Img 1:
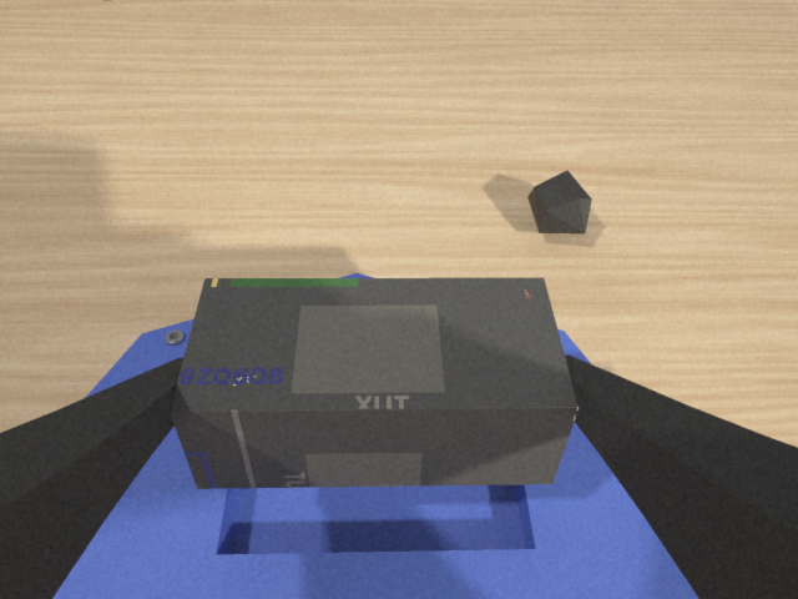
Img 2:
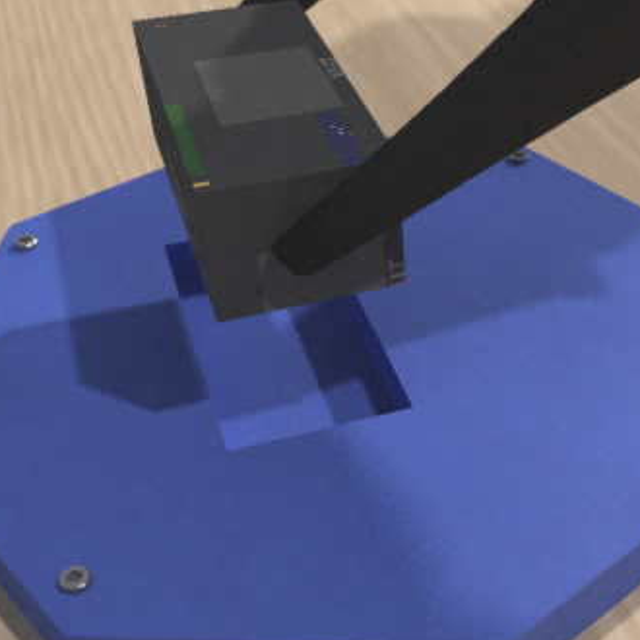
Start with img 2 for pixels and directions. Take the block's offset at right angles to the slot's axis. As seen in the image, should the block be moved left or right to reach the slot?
Left

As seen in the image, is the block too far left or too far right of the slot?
Too far right
